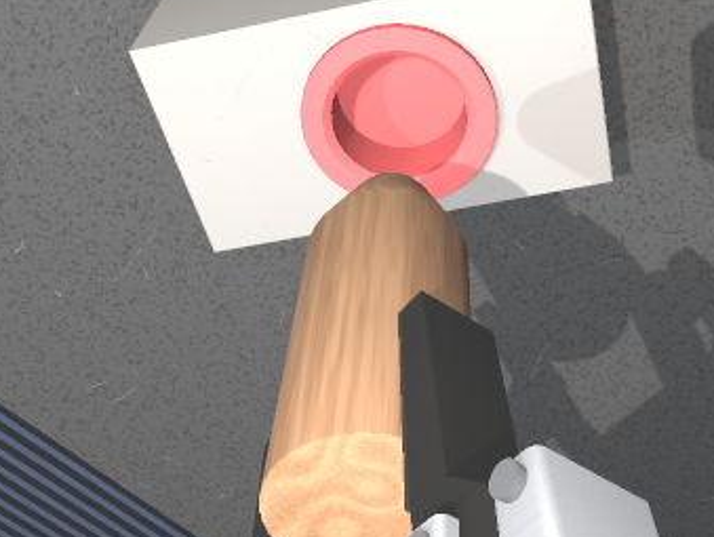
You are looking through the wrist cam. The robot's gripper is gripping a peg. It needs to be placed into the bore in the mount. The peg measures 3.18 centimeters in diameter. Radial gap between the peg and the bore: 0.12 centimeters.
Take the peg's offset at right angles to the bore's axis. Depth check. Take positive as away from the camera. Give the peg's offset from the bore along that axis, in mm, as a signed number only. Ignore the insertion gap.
-2

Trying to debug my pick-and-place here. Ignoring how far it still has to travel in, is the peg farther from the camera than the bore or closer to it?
Closer

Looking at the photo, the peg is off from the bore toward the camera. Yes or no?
Yes
